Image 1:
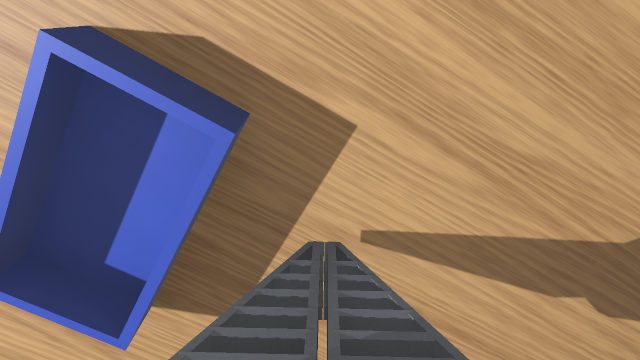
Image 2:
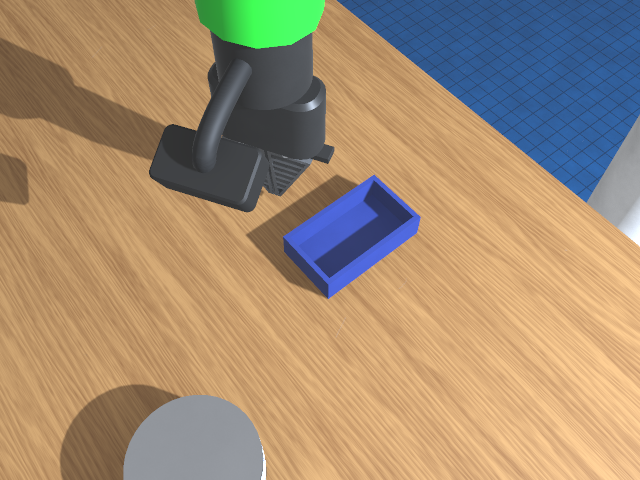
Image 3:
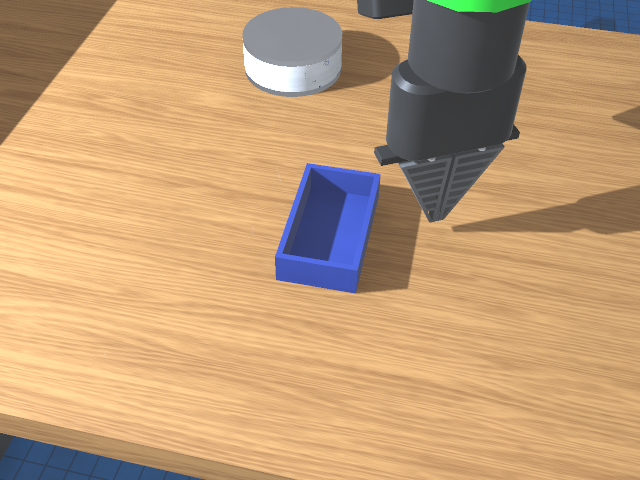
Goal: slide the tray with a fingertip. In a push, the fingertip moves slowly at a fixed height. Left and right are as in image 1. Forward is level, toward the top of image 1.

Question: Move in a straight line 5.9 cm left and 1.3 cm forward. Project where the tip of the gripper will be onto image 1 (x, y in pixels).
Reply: (149, 212)

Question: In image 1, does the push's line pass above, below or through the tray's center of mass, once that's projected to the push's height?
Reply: Through it

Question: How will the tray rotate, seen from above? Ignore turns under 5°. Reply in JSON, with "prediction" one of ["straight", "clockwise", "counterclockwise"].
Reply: {"prediction": "straight"}

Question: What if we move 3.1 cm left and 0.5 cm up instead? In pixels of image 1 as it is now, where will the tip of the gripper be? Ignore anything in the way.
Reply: (231, 254)

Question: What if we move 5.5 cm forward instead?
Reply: (325, 85)
